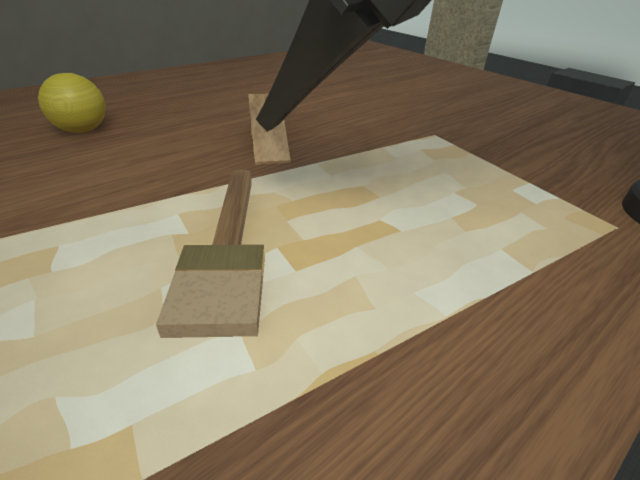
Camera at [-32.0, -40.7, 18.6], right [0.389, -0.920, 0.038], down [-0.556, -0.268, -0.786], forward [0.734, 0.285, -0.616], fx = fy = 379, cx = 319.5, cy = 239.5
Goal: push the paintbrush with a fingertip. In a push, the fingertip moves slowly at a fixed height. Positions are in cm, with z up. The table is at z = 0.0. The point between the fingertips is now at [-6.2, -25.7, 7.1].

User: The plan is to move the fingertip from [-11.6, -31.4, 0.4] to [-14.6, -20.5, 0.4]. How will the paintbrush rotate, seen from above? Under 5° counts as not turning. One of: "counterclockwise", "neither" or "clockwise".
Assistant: counterclockwise
